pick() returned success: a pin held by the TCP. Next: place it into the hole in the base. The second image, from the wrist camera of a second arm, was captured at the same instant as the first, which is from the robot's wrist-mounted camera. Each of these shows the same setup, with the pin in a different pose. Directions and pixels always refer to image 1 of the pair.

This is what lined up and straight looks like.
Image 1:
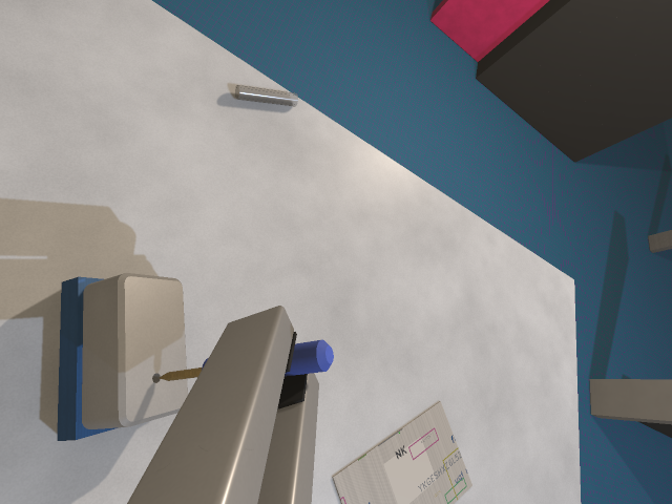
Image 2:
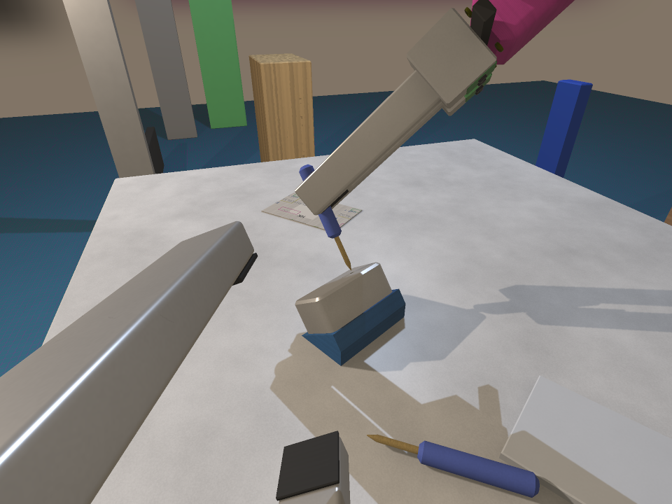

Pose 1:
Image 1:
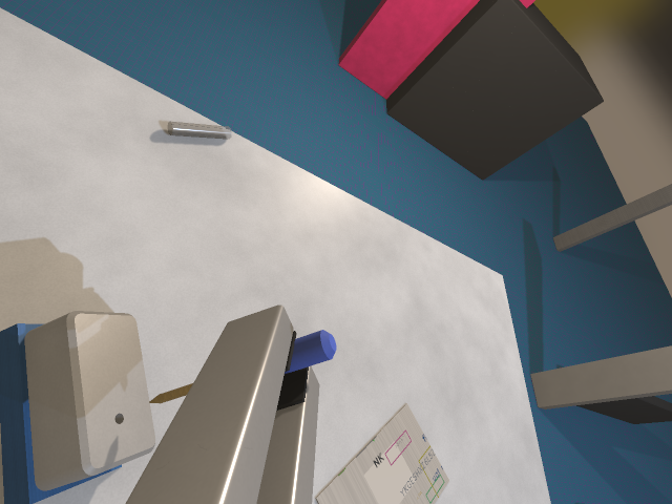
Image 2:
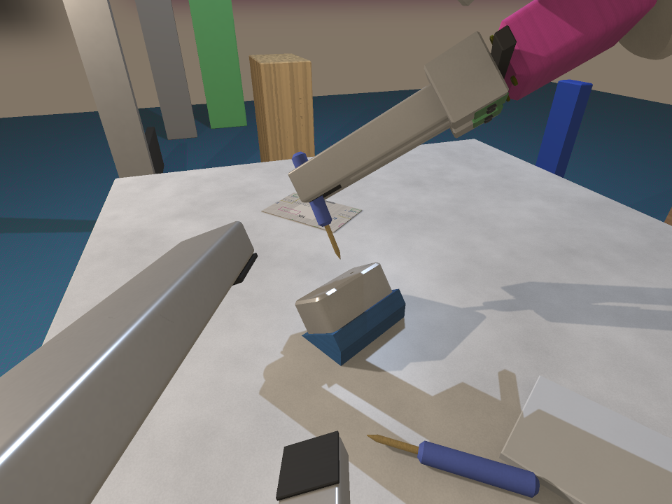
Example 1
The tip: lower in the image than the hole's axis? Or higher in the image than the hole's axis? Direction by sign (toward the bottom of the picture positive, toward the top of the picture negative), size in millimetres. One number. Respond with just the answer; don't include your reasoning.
-2

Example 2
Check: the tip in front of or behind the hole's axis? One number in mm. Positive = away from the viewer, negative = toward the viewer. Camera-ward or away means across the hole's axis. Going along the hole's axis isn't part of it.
3

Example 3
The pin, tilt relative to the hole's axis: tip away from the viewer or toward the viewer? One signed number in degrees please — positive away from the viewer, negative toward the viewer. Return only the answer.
1
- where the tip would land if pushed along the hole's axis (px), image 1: [125, 411]

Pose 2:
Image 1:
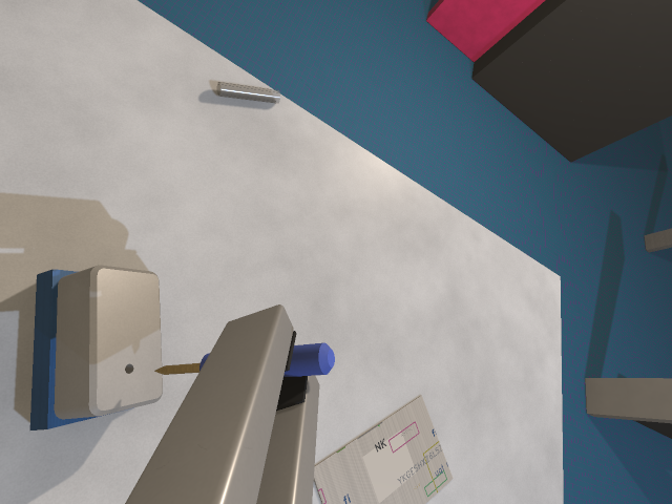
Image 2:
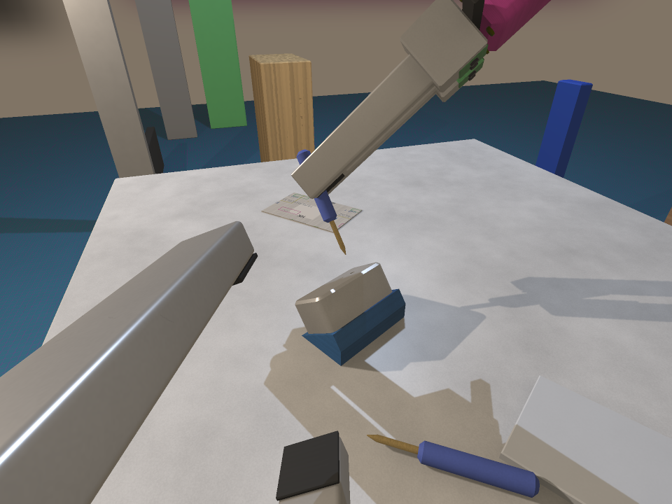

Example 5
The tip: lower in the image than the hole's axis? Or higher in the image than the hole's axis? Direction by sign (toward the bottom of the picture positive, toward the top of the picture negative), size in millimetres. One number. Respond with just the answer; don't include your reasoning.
2

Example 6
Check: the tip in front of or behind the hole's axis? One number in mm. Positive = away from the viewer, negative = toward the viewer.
1

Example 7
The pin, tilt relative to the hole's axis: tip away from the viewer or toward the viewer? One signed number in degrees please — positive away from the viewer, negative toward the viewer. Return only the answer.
-2
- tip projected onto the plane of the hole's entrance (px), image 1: [132, 374]
